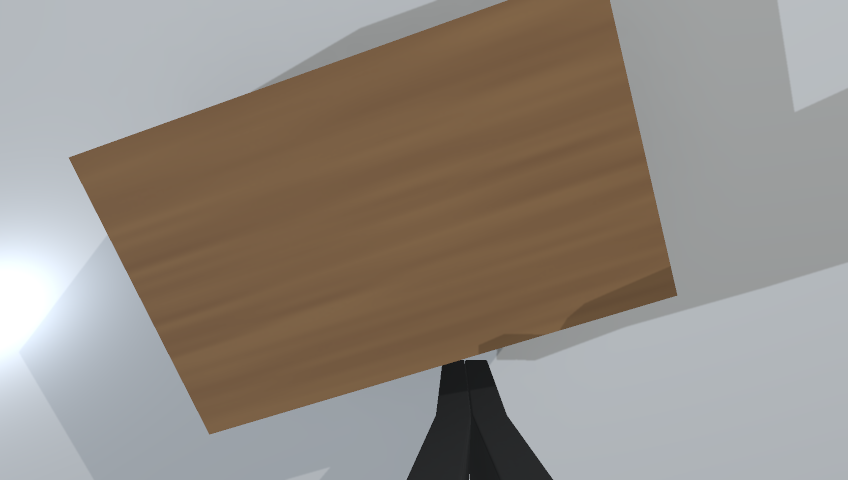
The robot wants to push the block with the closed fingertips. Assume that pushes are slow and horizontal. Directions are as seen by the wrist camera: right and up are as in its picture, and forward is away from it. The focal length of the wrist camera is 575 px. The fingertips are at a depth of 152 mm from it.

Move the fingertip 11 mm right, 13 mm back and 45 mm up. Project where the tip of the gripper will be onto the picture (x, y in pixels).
[514, 217]

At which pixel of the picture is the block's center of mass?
[391, 198]

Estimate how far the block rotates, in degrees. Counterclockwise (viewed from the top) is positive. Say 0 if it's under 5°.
26

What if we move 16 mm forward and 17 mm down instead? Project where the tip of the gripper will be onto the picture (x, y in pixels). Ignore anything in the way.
[460, 434]

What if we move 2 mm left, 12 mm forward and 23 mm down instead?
[454, 460]
